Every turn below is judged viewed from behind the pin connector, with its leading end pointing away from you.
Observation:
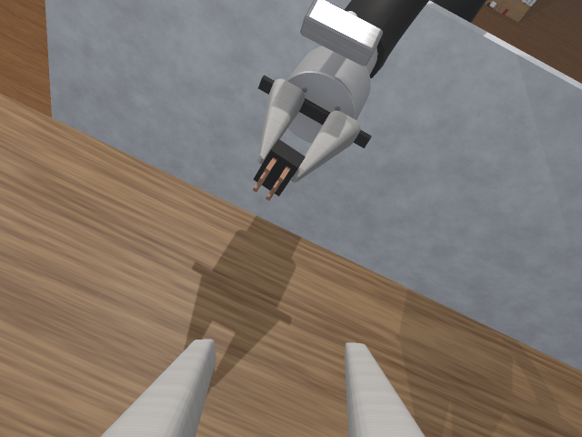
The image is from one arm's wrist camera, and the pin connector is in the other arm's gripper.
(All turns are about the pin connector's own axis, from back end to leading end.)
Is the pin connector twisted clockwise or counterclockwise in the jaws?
counterclockwise
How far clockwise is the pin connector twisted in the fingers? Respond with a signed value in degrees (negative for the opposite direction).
-5
